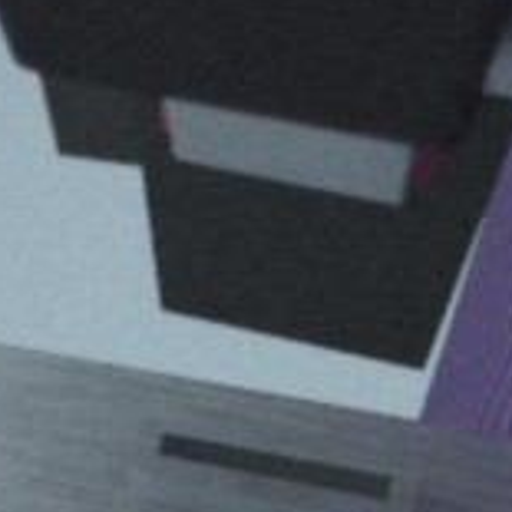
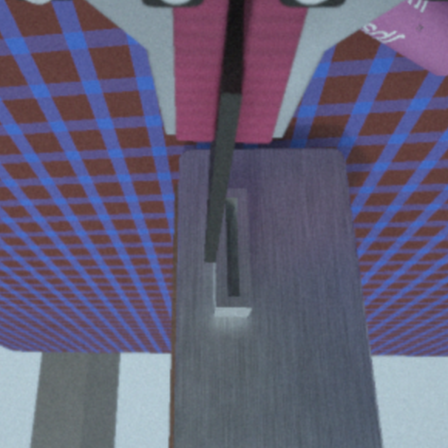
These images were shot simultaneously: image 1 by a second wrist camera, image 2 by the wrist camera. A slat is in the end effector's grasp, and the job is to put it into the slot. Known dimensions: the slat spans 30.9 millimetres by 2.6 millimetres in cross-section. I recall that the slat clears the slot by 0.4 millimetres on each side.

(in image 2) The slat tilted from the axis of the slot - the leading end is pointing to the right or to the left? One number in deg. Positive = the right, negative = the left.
0
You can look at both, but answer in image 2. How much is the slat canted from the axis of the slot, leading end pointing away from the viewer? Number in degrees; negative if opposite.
-1
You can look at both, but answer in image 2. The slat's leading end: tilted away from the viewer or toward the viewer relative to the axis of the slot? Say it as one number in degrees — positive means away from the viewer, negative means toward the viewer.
-1
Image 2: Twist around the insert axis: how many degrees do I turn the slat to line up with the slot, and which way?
3°, counterclockwise
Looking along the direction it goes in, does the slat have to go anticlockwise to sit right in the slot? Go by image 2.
Yes
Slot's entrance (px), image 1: (273,465)
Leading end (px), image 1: (291,331)
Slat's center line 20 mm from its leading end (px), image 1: (303,220)
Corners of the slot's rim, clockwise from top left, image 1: (163,432), (393,477), (389,500), (156,454)
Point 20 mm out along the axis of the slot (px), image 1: (275,396)
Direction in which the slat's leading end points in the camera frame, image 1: [0.07, 0.38, 0.92]
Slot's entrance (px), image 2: (232,244)
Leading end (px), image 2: (212,205)
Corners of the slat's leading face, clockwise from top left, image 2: (209,153), (219,153), (215,263), (204,262)
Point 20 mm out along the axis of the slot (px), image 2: (240,211)
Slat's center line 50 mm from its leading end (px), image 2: (233,17)
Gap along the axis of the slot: 22.5 mm
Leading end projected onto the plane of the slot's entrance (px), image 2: (207,243)
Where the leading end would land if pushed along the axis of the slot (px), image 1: (287,419)
